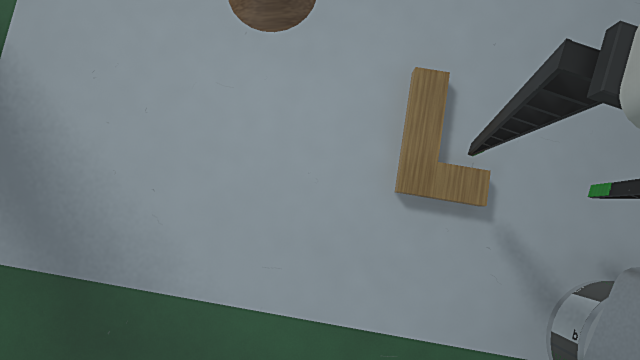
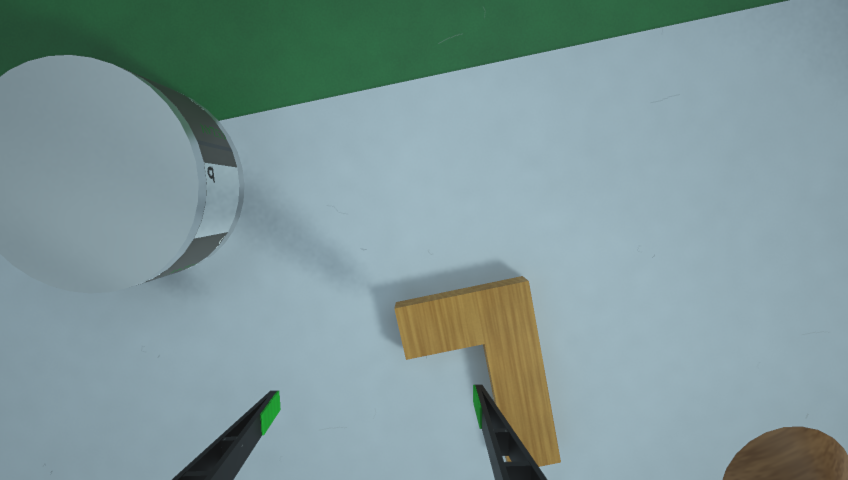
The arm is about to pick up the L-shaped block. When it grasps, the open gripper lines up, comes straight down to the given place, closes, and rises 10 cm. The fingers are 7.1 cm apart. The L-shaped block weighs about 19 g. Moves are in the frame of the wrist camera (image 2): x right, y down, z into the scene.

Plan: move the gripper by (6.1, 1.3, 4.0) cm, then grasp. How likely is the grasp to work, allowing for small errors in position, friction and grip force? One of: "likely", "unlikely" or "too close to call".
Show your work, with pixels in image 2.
Open fingertips: (440, 390) and (589, 386)
Their height above the table: 0.6 cm
Way in: clear.
The fingers overlap it by 0.4 cm from their tips.
Width at the pads: 2.5 cm
Once gripped, the pads press on it about 10° from head-on.
Weight: about 19 g
Center of mass: (494, 359), 1.9 cm horizontally from the middle of where it's gripped
The pads can hold that.
Answer: likely

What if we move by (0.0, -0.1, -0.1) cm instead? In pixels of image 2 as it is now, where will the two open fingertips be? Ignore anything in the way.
(278, 399) and (473, 393)
